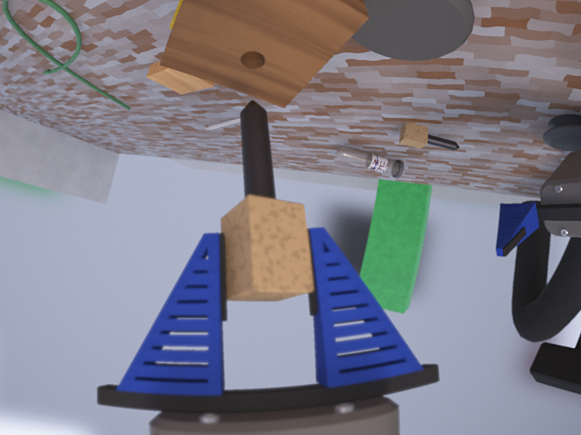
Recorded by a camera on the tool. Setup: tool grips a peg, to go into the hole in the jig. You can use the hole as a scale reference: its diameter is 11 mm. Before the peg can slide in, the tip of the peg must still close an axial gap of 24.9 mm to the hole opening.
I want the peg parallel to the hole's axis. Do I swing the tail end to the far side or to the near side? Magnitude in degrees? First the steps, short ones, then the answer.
Tip at (252, 102)
50 mm back along its center line: (261, 219)
If it were straight, that would be at (241, 220)
The difference has a component of 1.1 px to the near side
At about 1.06 px/mm, that's 1.1 / 1.06 = 1.0 mm
Its tail end leans asin(1.0 / 50) = 1° that way, so its tip points to the far side
So: far side, 1°
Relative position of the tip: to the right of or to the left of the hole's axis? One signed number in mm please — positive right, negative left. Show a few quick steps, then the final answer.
Tip at (252, 102), hole at (252, 60)
Gap along the axis ≈ 24.9 mm
Pushed straight in, it lands at (256, 60)
Its miss has a component of 3.1 px right
Scale that way ≈ 2.25 px/mm
Offset = 3.1 / 2.25 = 1.4 mm
So: 1.4
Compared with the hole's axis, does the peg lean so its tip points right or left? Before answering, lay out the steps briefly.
Tip at (252, 102)
50 mm back along its center line: (261, 219)
If it were straight, that would be at (241, 220)
The difference has a component of 20.3 px right
At about 3.05 px/mm, that's 20.3 / 3.05 = 6.7 mm
Its tail end leans asin(6.7 / 50) = 8° that way, so its tip points left
So: left
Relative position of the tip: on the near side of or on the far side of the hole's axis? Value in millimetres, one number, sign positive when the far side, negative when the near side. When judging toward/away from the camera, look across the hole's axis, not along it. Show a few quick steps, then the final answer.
Tip at (252, 102), hole at (252, 60)
Gap along the axis ≈ 24.9 mm
Pushed straight in, it lands at (256, 60)
Its miss has a component of 0.4 px to the near side
Scale that way ≈ 1.61 px/mm
Offset = 0.4 / 1.61 = 0.2 mm
So: -0.2
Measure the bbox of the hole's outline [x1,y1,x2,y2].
[240, 51, 265, 68]
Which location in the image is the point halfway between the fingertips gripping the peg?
(264, 233)
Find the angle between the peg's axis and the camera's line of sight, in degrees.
49°
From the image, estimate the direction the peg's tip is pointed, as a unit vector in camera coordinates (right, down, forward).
[-0.03, -0.88, 0.46]
